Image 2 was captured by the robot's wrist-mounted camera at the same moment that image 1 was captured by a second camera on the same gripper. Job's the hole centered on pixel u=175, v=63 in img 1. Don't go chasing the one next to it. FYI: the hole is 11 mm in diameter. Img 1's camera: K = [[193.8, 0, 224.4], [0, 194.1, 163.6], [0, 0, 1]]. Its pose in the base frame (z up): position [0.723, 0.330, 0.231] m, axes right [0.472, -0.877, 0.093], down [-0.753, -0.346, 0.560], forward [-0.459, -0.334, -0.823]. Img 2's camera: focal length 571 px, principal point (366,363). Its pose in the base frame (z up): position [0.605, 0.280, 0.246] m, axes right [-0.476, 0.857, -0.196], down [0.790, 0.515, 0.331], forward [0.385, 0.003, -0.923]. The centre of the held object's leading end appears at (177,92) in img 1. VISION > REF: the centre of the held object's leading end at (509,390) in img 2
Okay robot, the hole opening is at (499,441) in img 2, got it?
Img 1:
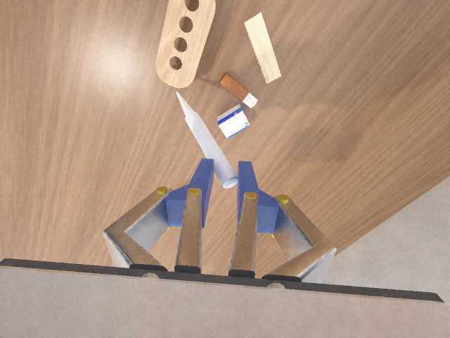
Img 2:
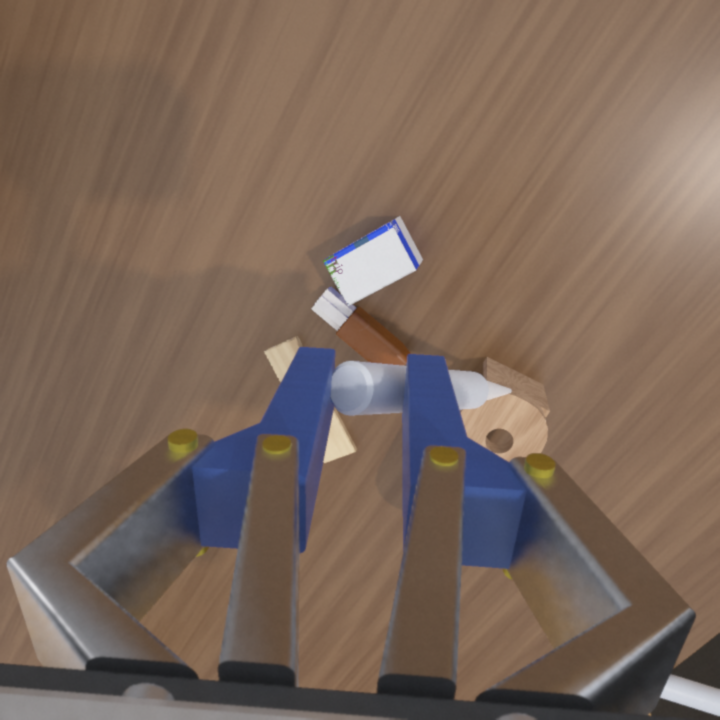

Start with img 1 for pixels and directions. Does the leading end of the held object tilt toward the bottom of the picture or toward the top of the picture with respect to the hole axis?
up

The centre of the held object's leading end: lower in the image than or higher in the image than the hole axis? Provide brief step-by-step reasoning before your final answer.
Leading end at (177,92), hole at (175,63)
Gap along the axis ≈ 4.7 mm
Pushed straight in, it lands at (177,91)
Its miss has a component of 28.0 px toward the bottom of the picture
Scale that way ≈ 1.19 px/mm
Offset = 28.0 / 1.19 = 23.5 mm
=> lower

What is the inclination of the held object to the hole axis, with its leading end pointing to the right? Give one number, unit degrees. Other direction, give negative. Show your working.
Leading end at (177,92)
50 mm back along its center line: (197,126)
If it were straight, that would be at (169,110)
The difference has a component of 24.9 px to the right
At about 1.33 px/mm, that's 24.9 / 1.33 = 18.7 mm
Its tail end leans asin(18.7 / 50) = 22° that way, so its leading end points to the left
=> -22
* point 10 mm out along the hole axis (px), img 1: (174,65)
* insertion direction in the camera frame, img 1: [-0.09, -0.56, 0.82]
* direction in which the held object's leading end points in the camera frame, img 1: [-0.45, -0.74, 0.51]
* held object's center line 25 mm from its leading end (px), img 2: (485,390)
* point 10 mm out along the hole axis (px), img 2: (499,453)
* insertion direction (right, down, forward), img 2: [0.20, -0.33, 0.92]
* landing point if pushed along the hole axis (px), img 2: (508,386)
